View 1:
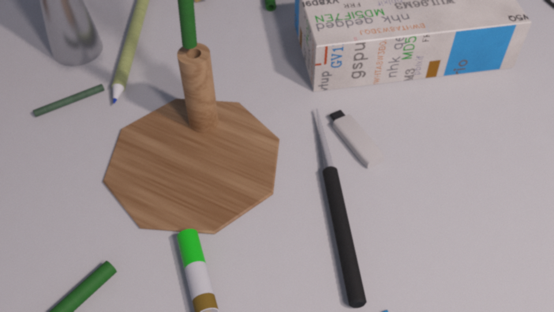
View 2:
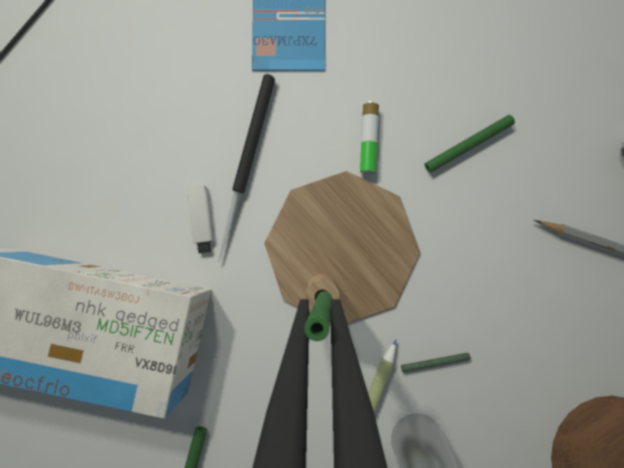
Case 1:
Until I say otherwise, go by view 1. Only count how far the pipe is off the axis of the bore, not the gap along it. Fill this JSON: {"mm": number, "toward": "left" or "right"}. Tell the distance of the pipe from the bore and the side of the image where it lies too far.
{"mm": 1.2, "toward": "left"}
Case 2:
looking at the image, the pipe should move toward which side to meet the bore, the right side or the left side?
the right side
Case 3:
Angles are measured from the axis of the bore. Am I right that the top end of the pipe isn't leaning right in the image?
No
